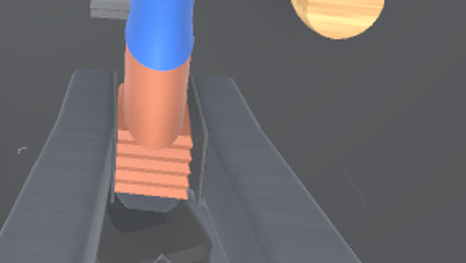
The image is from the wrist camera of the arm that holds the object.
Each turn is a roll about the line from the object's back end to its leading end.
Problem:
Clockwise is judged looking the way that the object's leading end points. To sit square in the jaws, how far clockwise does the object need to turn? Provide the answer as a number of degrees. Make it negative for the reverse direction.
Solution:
-3.8
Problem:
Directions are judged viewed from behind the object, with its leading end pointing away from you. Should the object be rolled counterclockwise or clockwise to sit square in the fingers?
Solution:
counterclockwise
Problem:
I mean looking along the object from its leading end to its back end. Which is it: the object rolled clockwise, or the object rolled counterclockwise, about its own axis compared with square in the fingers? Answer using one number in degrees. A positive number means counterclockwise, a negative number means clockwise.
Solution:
3.8
